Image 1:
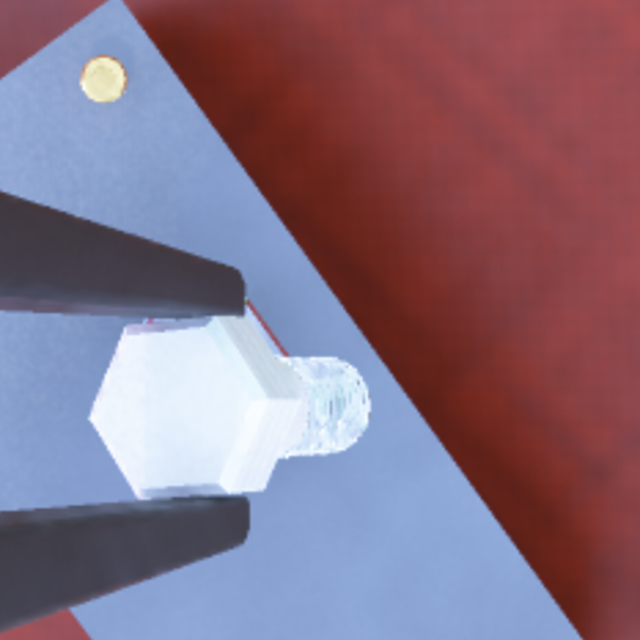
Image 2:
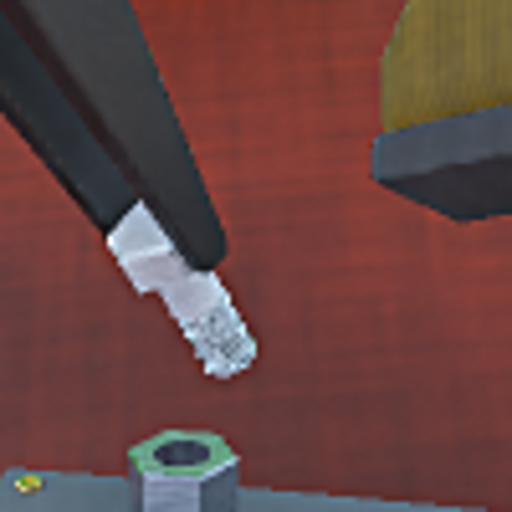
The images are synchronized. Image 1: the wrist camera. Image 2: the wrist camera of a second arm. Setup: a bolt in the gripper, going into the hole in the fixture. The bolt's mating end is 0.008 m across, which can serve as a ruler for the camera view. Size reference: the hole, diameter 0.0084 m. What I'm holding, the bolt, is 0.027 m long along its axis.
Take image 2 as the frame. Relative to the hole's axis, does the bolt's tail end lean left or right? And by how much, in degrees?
24.2° left

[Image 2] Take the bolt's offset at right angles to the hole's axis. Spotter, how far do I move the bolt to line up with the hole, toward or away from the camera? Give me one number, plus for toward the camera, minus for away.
+6 mm

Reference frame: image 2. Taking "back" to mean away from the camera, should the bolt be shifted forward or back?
forward

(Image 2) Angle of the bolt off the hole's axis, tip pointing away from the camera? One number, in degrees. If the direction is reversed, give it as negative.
+16.7

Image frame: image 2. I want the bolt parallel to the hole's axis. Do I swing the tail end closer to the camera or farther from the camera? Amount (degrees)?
16.7° farther

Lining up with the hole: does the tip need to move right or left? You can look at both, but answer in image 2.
Left

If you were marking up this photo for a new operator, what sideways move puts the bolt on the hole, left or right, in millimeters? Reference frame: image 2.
Left, 7 mm
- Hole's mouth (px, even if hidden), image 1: [209, 386]
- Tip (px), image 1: [327, 405]
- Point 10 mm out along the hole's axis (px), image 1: [213, 395]
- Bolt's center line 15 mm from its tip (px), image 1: [245, 407]
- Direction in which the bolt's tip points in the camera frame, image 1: [0.45, -0.01, 0.89]
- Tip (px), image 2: [231, 357]
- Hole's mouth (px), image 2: [182, 453]
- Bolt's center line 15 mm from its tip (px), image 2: [187, 284]
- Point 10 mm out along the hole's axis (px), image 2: [180, 391]
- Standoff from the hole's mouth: 13 mm
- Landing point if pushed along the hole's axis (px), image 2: [232, 434]
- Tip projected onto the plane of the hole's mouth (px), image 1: [315, 393]
